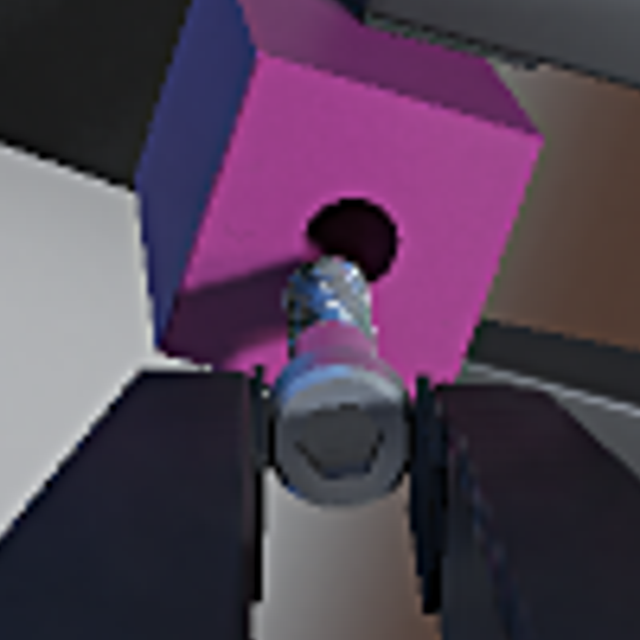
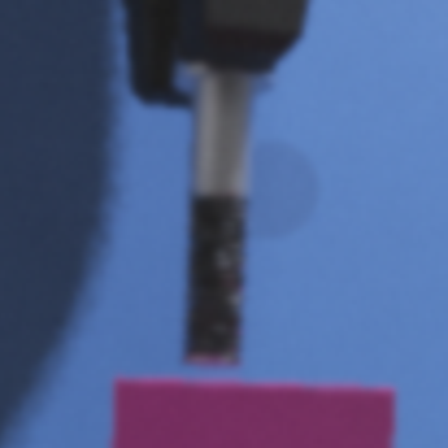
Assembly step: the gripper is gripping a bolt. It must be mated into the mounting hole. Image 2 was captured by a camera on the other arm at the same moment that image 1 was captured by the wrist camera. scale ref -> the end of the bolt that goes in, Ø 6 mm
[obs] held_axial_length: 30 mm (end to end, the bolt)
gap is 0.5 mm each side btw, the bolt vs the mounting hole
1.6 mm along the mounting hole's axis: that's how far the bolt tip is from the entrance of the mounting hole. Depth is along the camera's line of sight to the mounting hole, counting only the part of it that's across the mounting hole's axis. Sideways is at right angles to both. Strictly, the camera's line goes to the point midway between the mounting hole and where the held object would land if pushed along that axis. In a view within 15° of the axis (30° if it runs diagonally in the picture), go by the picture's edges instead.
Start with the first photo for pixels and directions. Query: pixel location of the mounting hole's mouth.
(350, 243)

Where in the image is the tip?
(326, 294)

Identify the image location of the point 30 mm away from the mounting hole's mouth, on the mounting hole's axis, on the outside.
(408, 395)

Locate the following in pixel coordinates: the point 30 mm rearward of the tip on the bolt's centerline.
(340, 439)

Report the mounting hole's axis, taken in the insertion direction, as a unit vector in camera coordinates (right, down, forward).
[-0.01, -0.24, 0.97]

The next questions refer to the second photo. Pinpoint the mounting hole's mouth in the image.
(252, 382)

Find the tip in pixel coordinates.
(211, 364)

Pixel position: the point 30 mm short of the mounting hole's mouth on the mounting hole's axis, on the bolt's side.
(265, 51)

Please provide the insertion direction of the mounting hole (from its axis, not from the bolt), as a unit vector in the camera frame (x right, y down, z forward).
[-0.04, 1.00, 0.03]

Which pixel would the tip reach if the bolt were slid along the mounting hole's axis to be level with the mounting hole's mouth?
(210, 381)

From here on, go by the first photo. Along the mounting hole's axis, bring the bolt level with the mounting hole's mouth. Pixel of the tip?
(324, 287)

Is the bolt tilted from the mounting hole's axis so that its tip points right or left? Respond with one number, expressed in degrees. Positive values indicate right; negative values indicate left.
3.7

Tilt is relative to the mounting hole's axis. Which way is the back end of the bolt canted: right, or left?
It's canted left.

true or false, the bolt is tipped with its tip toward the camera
false

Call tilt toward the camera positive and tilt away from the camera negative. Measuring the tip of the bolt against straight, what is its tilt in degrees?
-3.5°

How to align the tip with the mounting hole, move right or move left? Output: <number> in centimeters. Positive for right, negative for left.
0.29

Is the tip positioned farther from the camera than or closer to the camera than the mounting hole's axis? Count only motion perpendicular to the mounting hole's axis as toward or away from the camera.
farther

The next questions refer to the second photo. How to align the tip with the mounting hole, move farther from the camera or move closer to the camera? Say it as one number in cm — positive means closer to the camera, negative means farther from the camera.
0.06
